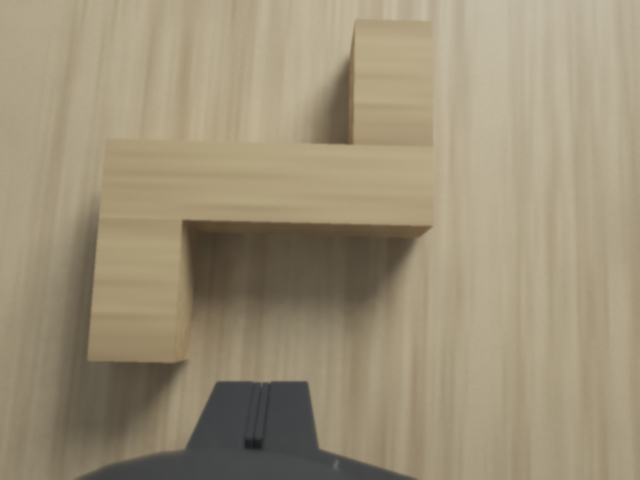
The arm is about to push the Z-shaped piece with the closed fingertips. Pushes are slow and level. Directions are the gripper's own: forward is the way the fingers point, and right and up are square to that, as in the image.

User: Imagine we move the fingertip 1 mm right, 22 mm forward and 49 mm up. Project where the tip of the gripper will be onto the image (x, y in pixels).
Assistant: [271, 179]

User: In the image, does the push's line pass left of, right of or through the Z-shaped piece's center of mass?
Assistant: Through it

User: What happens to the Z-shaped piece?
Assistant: It slides along with almost no turn.
